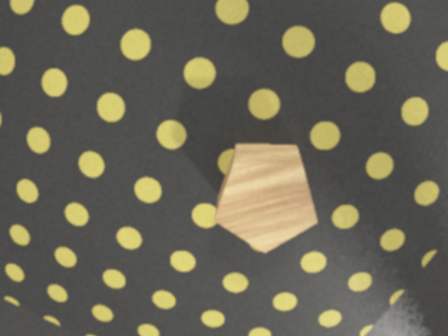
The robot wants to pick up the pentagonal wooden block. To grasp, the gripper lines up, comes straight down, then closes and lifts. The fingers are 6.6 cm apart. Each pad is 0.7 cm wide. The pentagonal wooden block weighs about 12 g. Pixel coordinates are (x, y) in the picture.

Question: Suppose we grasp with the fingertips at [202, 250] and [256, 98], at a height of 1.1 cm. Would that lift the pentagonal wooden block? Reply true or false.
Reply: true
